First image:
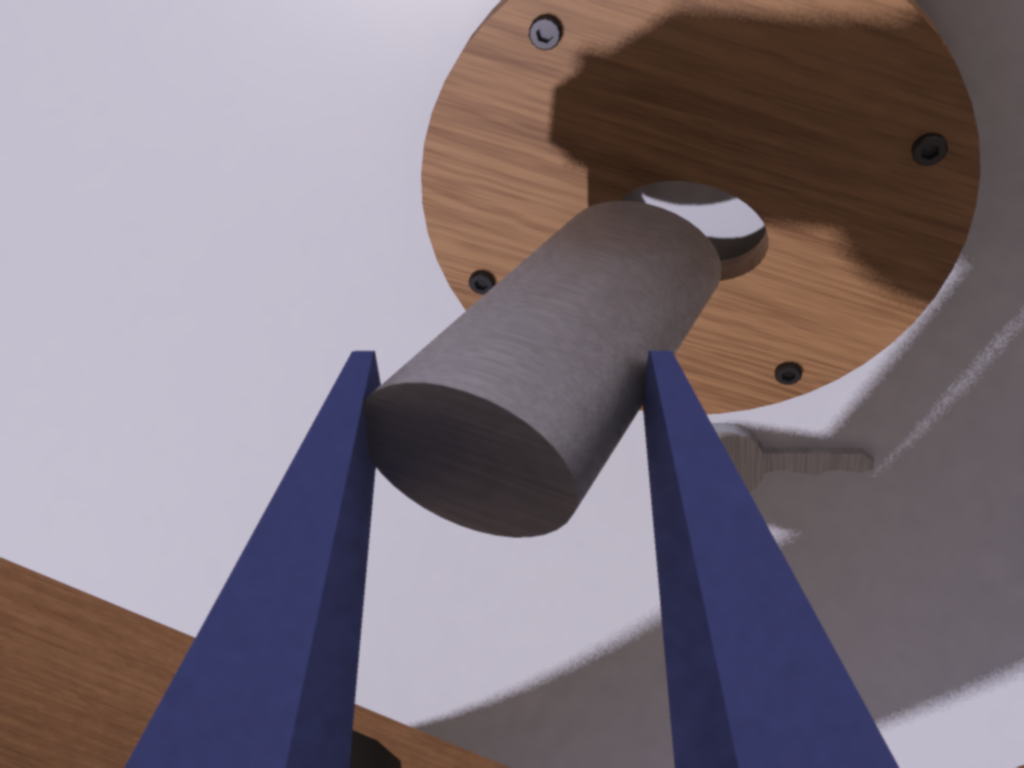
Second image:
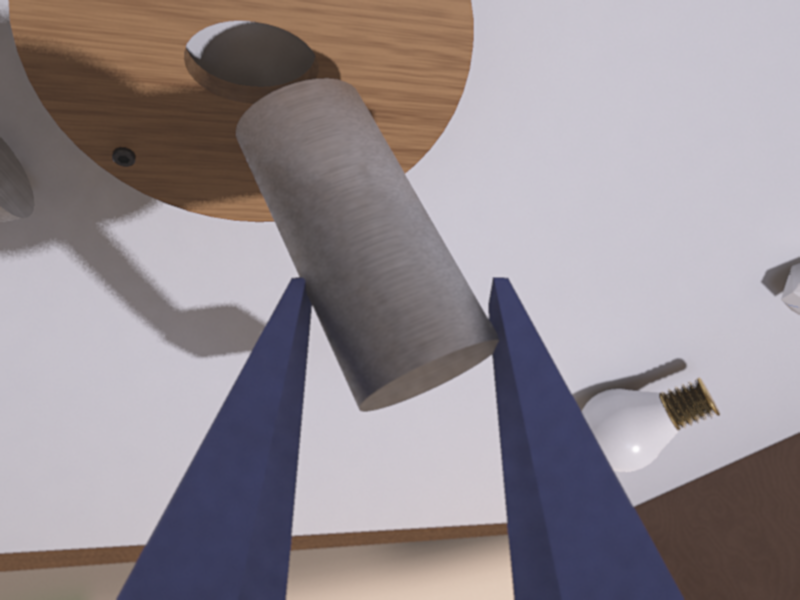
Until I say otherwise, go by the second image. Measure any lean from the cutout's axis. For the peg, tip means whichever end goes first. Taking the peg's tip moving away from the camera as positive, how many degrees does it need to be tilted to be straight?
9°
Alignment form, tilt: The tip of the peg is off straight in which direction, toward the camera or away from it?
The tip is off straight by 9° toward the camera.
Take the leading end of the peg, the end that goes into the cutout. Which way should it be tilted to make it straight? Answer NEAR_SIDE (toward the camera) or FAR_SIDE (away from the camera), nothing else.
FAR_SIDE
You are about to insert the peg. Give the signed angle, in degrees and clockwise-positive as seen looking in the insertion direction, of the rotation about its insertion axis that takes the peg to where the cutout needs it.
+12°
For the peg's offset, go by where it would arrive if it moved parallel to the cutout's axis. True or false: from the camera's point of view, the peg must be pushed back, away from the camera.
False
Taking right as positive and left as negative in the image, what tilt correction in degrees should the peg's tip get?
16°
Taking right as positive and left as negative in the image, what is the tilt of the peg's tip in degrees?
-16°
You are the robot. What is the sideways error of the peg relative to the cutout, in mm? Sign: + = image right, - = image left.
+9 mm
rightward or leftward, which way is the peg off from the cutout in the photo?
rightward
